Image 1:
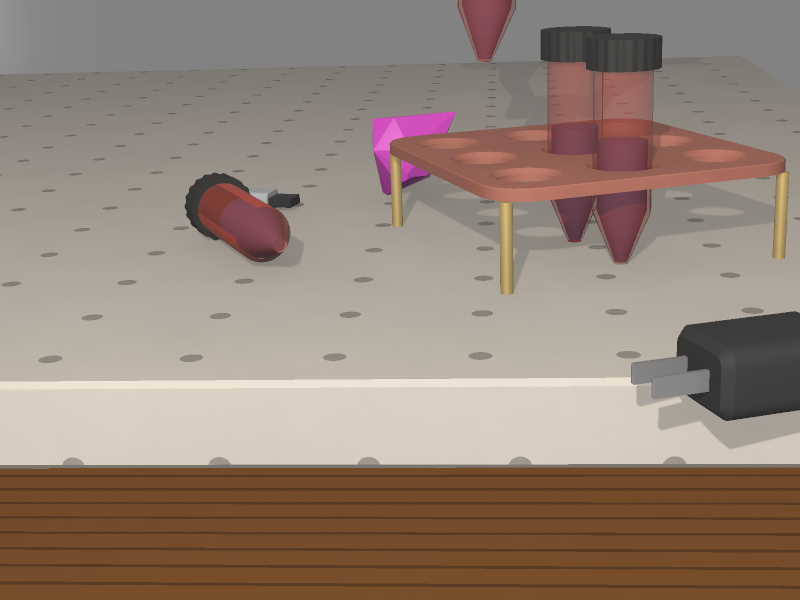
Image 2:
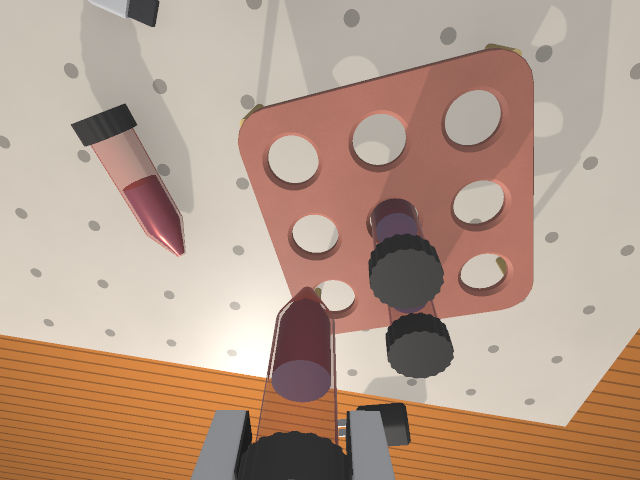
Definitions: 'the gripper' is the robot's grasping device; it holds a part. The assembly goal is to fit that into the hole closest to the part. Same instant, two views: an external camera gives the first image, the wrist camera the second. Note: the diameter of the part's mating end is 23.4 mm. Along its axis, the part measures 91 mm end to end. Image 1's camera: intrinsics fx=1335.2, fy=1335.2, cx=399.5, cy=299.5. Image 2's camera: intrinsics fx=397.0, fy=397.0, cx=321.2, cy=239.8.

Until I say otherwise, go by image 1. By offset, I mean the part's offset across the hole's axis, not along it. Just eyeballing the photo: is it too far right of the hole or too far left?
It's too far right.
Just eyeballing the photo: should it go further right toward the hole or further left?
It should go further left.
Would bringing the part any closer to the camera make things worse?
Yes
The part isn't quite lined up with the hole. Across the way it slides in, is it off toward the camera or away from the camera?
toward
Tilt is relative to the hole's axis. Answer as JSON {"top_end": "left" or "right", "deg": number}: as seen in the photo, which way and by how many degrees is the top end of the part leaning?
{"top_end": "right", "deg": 3}
